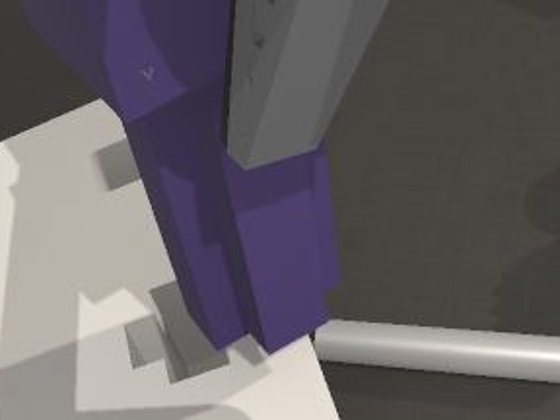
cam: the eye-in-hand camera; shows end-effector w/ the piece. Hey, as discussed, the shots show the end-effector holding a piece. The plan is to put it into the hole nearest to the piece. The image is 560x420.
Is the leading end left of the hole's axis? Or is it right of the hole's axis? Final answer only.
Right
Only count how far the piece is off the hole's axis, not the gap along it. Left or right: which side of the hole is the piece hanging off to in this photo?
right
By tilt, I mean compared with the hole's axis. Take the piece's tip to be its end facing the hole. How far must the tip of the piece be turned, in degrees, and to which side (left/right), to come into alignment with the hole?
4 degrees, right
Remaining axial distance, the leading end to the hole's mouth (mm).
6 mm
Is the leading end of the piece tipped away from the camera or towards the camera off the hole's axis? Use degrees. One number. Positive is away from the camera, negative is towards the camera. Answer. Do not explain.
-4
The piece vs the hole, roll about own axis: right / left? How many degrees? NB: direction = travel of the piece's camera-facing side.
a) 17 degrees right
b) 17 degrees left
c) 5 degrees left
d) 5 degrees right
a
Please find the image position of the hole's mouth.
(187, 325)
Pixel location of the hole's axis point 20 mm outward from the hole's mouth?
(151, 246)
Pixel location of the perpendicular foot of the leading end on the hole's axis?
(176, 302)
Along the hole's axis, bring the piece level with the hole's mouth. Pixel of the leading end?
(270, 322)
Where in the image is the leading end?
(262, 298)
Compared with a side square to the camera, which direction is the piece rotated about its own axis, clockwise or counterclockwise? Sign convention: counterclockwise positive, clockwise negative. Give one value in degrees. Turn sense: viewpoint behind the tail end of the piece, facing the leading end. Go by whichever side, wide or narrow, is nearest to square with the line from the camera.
21
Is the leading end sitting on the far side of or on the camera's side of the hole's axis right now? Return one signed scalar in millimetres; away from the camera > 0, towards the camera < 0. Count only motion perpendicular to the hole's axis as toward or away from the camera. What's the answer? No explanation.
-7
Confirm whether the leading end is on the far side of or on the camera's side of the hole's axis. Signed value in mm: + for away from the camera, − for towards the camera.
-7
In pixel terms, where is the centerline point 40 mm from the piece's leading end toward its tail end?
(208, 63)
